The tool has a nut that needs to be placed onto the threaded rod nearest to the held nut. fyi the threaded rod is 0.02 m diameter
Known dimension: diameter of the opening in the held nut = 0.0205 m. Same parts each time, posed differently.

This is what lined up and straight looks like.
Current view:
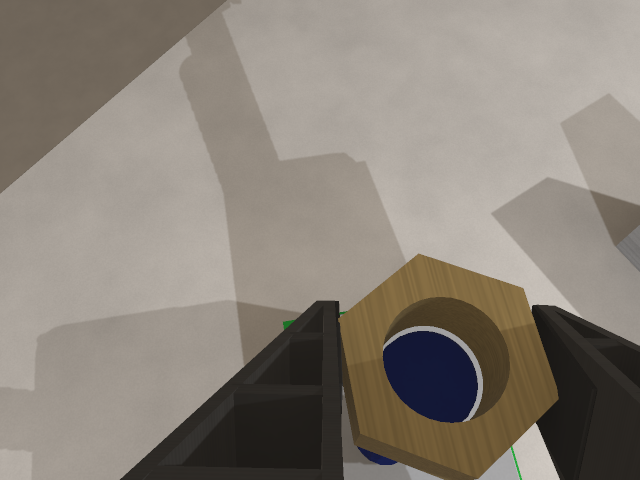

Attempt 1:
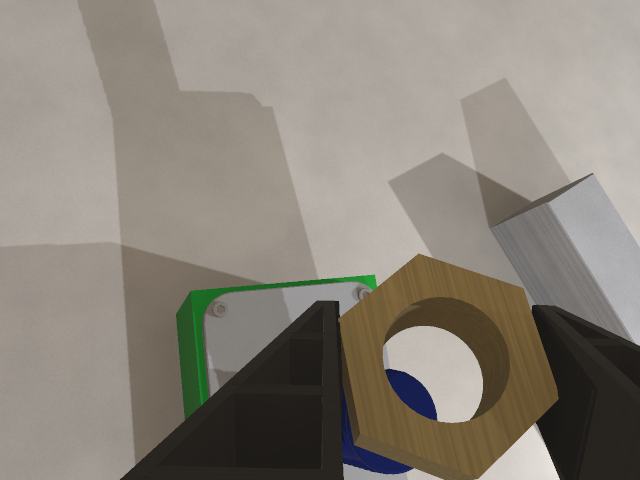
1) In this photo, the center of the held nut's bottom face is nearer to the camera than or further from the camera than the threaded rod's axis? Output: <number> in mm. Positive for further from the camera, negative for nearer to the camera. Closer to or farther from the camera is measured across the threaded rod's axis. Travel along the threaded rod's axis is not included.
4.3

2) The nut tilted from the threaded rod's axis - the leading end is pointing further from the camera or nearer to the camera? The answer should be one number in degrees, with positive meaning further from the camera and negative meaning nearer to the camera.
18

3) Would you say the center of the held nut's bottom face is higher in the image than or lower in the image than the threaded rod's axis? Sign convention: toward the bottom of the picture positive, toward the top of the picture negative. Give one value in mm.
-7.8

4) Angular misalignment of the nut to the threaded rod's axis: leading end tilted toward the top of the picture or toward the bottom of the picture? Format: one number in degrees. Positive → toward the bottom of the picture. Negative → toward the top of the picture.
10
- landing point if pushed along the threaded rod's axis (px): [413, 379]

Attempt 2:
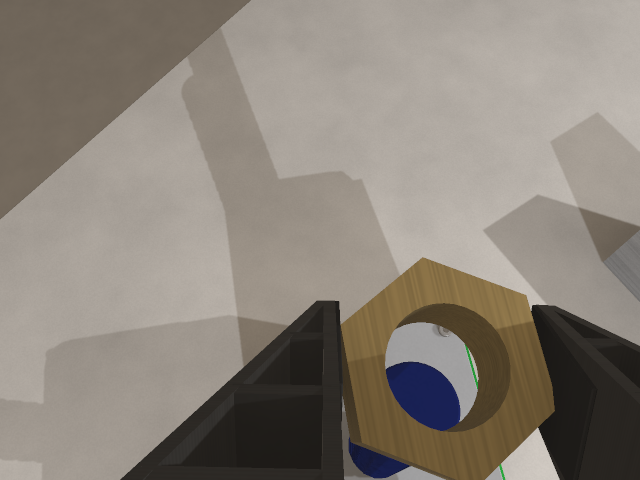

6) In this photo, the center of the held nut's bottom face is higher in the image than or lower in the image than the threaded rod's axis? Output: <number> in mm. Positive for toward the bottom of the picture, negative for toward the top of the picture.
-3.6

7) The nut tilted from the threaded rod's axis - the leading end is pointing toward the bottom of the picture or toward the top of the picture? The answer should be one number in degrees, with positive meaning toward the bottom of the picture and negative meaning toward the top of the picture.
-6

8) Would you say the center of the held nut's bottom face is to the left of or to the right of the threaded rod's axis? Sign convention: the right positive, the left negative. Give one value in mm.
0.2

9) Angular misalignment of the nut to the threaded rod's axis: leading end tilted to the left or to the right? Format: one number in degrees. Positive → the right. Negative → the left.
-3
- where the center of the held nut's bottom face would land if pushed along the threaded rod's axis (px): [414, 389]
